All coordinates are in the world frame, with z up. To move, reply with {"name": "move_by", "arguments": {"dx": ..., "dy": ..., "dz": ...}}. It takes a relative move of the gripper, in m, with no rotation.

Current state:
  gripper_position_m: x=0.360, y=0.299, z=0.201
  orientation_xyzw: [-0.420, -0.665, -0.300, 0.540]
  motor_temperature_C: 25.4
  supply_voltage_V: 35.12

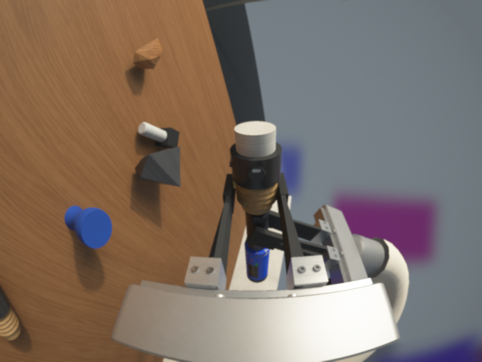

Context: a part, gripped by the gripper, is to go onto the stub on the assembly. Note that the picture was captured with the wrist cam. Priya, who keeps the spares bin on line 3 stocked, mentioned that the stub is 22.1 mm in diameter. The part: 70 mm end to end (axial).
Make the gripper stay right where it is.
{"name": "move_by", "arguments": {"dx": 0.000, "dy": 0.000, "dz": 0.000}}

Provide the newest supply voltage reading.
35.12 V
